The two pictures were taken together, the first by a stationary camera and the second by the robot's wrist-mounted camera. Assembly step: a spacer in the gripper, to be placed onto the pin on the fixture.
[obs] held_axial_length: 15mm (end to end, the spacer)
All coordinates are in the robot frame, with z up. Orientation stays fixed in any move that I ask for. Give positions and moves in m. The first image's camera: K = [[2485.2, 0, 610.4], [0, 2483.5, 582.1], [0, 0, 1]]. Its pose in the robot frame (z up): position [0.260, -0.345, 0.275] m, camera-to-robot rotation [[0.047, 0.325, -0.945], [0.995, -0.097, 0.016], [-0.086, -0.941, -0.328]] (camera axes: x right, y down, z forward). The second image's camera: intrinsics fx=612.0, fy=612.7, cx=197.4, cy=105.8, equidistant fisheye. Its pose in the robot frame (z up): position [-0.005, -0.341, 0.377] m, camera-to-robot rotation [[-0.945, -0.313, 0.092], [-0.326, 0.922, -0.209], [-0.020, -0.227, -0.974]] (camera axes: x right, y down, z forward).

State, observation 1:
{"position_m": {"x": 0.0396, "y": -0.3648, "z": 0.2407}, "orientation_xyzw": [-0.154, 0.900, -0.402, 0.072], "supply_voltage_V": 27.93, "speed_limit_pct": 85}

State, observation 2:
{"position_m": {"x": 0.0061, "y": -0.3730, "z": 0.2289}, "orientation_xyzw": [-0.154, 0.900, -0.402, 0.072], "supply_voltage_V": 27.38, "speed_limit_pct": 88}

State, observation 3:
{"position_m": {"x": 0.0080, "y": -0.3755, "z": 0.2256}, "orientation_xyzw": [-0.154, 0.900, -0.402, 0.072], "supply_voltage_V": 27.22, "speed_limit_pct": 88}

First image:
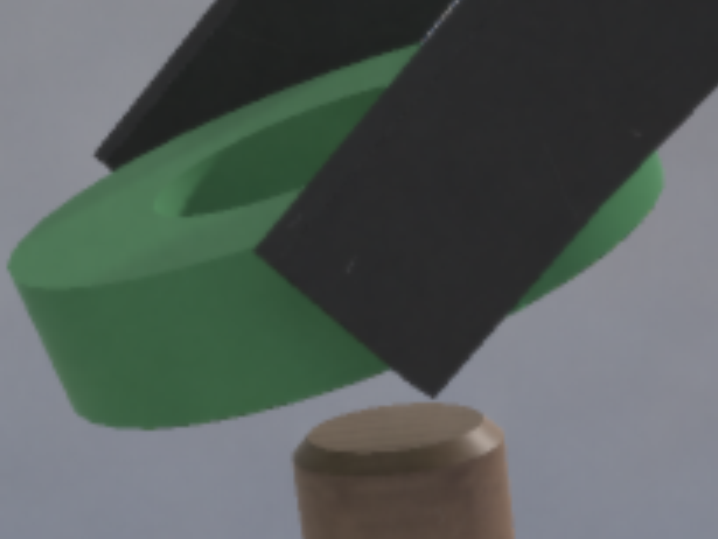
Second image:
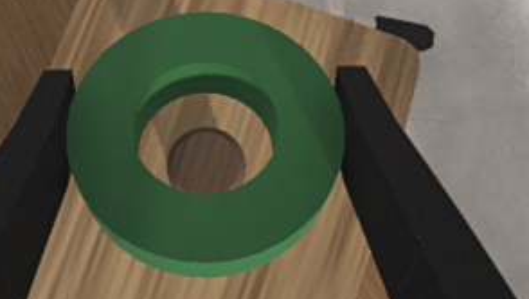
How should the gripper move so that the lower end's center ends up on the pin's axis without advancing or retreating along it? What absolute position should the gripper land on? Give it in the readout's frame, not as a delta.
{"x": 0.0075, "y": -0.3743, "z": 0.2256}

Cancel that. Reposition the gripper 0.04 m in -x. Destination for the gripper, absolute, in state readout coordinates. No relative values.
{"x": -0.0320, "y": -0.3755, "z": 0.2256}
